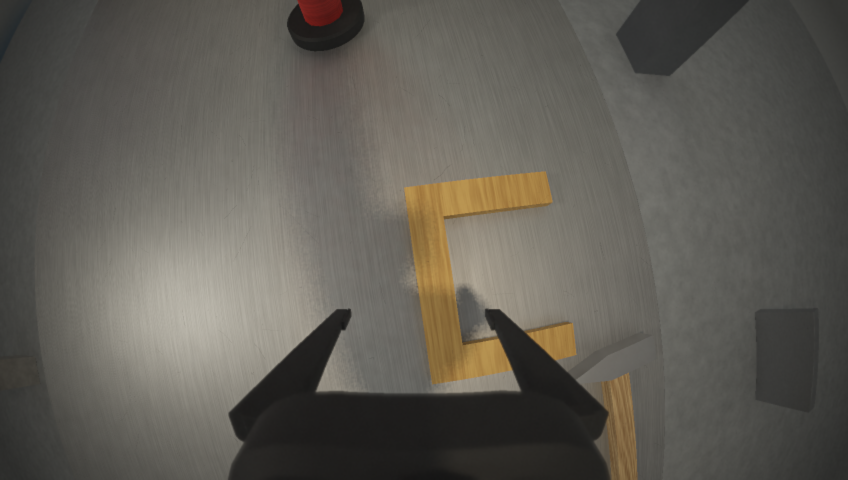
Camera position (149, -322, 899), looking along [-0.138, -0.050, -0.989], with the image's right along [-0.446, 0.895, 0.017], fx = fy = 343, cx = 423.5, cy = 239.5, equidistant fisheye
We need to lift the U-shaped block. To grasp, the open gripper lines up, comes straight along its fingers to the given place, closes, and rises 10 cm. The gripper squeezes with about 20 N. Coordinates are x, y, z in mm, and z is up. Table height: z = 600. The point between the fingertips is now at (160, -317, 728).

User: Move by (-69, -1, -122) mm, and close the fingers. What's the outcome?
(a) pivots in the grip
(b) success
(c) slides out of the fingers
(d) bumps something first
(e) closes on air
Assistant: d

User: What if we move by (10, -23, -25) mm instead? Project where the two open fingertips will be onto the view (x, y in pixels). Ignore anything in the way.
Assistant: (318, 305) and (433, 307)
